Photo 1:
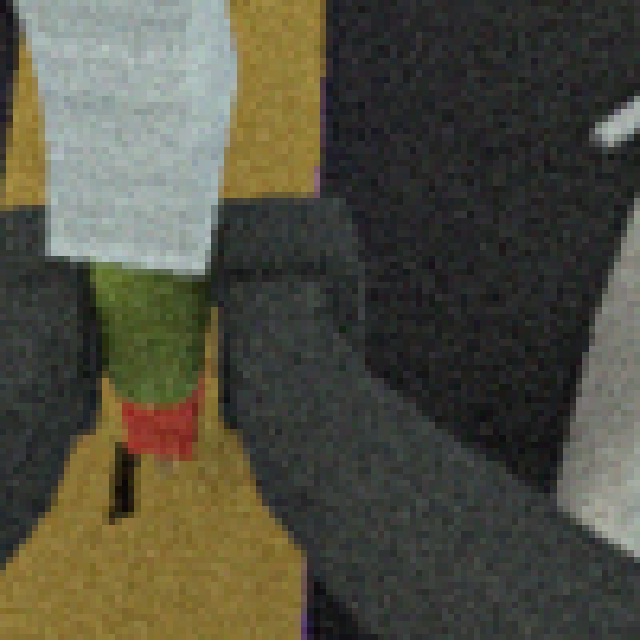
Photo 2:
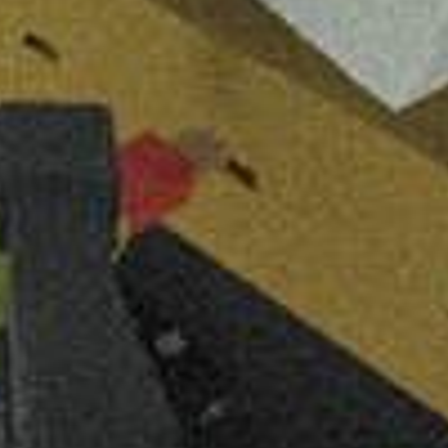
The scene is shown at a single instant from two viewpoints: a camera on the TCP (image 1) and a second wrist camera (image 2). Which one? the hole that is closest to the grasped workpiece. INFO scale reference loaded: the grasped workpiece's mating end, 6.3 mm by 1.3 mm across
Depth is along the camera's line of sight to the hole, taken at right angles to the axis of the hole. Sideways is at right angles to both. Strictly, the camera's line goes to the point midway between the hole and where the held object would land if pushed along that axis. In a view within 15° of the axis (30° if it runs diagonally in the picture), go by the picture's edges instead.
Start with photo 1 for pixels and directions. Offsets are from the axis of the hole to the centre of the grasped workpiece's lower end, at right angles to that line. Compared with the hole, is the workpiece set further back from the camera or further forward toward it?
Further back

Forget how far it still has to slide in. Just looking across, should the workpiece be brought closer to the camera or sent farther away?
closer

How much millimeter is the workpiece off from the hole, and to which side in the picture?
3.9 mm to the right

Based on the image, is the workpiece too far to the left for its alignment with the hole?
No

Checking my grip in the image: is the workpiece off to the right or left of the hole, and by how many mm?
Right, 3.9 mm
